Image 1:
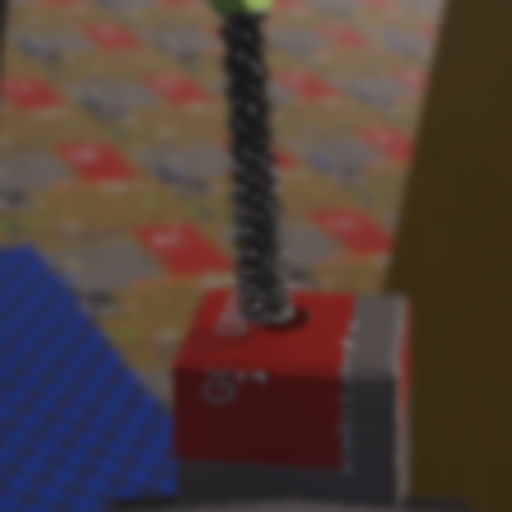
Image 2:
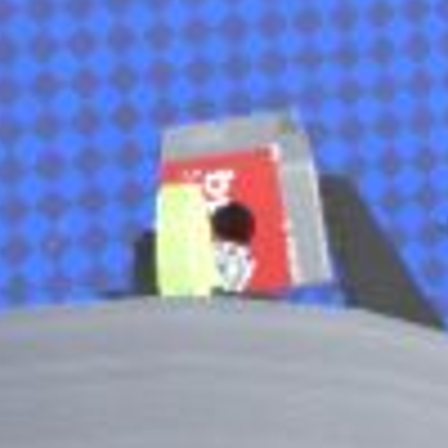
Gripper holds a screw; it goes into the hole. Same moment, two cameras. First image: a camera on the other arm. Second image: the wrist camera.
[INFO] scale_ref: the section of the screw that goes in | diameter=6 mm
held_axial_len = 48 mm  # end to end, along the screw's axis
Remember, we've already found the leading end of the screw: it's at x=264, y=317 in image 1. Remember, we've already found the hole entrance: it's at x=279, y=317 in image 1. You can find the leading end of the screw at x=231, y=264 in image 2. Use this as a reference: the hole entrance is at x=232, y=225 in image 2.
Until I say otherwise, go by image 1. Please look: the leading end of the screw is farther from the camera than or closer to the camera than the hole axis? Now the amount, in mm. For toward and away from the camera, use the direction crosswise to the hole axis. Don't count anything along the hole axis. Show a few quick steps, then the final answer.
Image 1: tip at x=264, y=317, hole at x=279, y=317
Image 2: tip at x=231, y=264, hole at x=232, y=225
Let g be the gap along the axis, d the offset away from image 1's camera, and s the offset to the right in image 1
s ≈ -1.5 mm
In image 1 it looks 0.0 mm out along the axis: 0.9 g + 0.44 d = 0.0
In image 2 it looks 5.0 mm out along the axis: 0.33 g - 0.92 d - 0.2 s = 5.0
Solving: g = 2.1 mm, d = -4.3 mm
Final answer: Closer, 4.3 mm
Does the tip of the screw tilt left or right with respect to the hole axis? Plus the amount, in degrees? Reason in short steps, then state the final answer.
Tip at x=264, y=317
30 mm back along its center line: x=242, y=19
If it were straight, that would be at x=259, y=26
The difference has a component of 17.7 px left
At about 10.07 px/mm, that's 17.7 / 10.07 = 1.8 mm
Its tail end leans asin(1.8 / 30) = 3° that way, so its tip points right
Final answer: Right, 3°
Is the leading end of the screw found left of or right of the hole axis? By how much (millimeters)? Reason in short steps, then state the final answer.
Tip at x=264, y=317, hole at x=279, y=317
Gap along the axis ≈ 2.1 mm
Pushed straight in, it lands at x=265, y=337
Its miss has a component of 14.7 px left
Scale that way ≈ 9.79 px/mm
Offset = 14.7 / 9.79 = 1.5 mm
Final answer: Left, 1.5 mm
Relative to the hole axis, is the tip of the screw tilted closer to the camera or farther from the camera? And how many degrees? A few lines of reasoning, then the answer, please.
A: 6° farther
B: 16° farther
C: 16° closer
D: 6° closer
If it were straight, the screw would be seen about 64° from end-on
It's seen about 80° from end-on
Its tail end leans 80 - 64 = 16° farther from the camera, so its tip points closer to the camera
Final answer: C
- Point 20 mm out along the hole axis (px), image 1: x=276, y=132
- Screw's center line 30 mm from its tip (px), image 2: x=203, y=293
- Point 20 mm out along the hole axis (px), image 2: x=237, y=281
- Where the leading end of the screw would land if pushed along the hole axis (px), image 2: x=231, y=258
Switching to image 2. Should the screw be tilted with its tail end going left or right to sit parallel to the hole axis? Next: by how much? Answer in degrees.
Right, 7°
